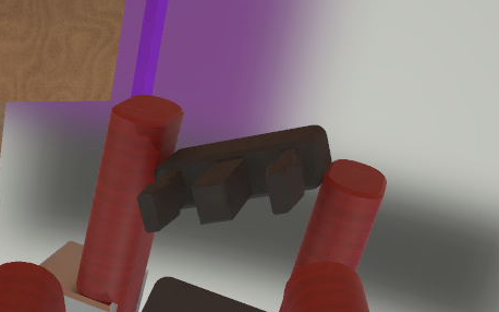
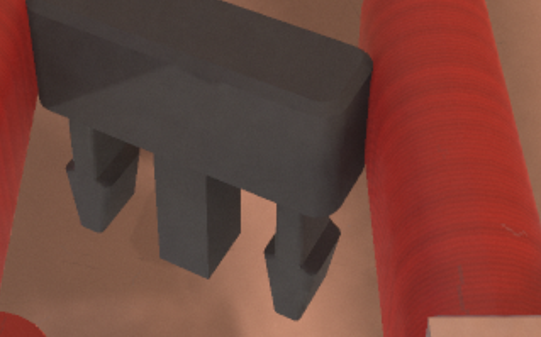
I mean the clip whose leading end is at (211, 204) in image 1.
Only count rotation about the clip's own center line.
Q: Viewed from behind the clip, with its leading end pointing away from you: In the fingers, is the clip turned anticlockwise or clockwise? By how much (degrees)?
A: 28° clockwise

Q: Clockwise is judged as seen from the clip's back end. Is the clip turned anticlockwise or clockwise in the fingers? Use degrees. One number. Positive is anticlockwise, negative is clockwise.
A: -28

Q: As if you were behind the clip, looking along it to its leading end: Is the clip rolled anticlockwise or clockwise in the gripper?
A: Clockwise

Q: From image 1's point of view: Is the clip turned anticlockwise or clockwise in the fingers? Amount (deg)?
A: 28° anticlockwise
